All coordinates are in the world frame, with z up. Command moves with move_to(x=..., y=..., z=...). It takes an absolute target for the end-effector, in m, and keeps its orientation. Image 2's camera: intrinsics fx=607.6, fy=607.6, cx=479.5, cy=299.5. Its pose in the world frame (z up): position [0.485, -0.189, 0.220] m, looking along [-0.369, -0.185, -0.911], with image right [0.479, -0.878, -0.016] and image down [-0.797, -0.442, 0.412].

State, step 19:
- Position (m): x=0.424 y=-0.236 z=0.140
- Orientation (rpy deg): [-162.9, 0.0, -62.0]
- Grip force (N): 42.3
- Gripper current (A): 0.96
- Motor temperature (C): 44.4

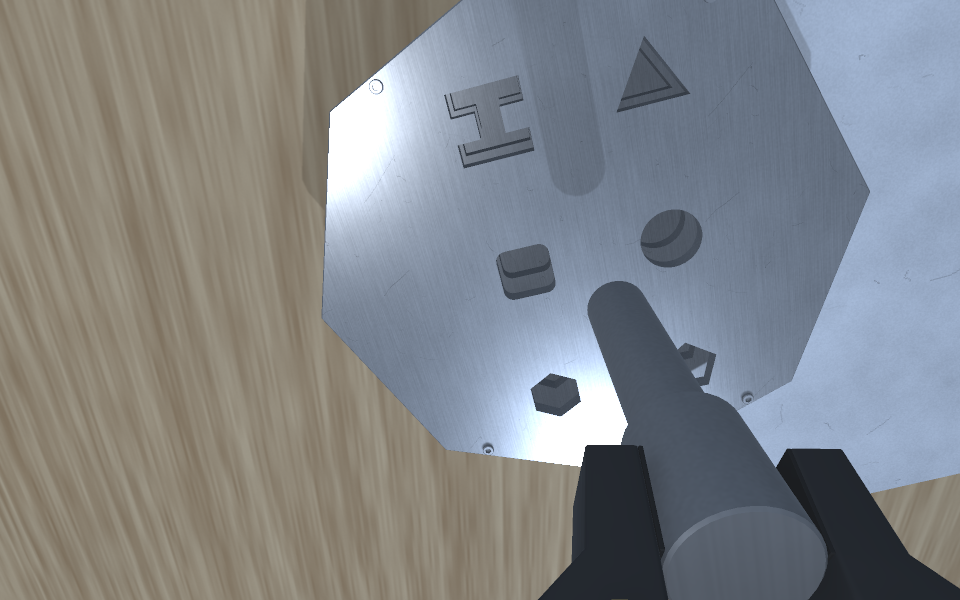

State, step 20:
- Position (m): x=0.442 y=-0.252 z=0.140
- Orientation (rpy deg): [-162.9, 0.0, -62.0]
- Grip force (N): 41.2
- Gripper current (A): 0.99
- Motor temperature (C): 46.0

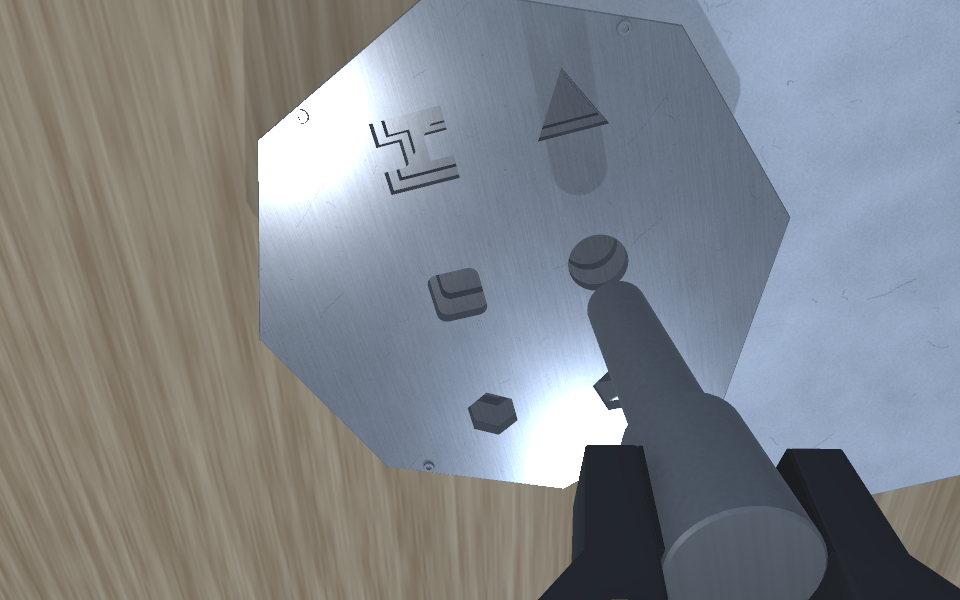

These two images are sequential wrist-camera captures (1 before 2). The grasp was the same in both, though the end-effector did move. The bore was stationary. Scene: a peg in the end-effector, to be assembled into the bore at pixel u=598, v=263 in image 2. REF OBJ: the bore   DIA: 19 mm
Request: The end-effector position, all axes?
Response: x=0.442 y=-0.252 z=0.140
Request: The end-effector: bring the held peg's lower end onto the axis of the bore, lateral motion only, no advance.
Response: move_to(x=0.443, y=-0.252, z=0.140)
